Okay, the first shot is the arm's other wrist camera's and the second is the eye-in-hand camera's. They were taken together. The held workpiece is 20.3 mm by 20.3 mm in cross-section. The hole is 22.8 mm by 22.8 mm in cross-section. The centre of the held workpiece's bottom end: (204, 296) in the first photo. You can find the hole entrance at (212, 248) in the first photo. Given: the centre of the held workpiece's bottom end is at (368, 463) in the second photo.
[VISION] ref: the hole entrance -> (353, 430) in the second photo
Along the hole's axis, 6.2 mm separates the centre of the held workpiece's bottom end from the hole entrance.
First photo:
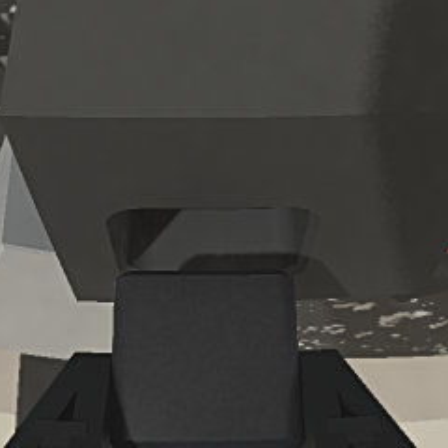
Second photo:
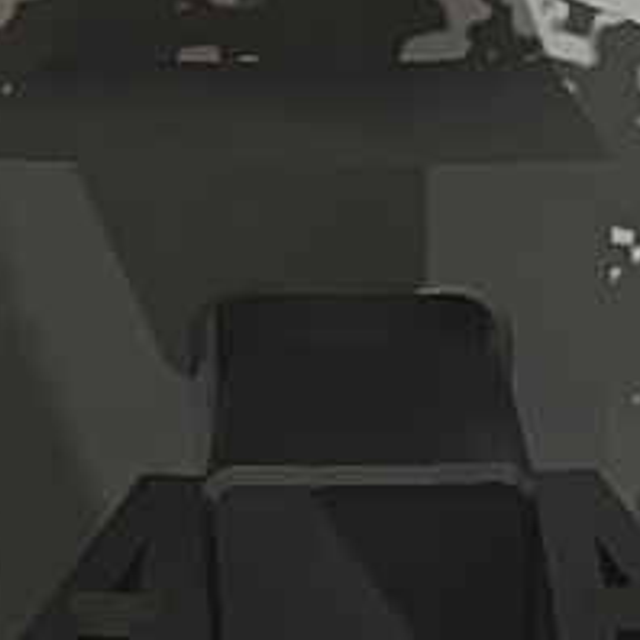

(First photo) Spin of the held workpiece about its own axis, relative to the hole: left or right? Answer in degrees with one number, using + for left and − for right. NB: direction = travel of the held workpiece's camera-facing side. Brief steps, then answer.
Across its leading end, its midline runs from (128, 296) to (281, 294)
Matched to the hole, that would run from (128, 296) to (281, 294)
So it's rolled about 0°
Final answer: 0
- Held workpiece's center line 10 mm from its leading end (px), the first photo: (206, 374)
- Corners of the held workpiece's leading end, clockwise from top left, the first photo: (120, 270), (287, 269), (275, 316), (134, 317)
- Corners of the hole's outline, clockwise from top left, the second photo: (200, 298), (499, 296), (497, 547), (214, 550)
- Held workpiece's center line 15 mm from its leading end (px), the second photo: (371, 565)
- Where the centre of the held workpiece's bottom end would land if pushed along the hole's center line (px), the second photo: (367, 427)
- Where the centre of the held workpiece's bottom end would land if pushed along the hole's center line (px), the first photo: (203, 249)
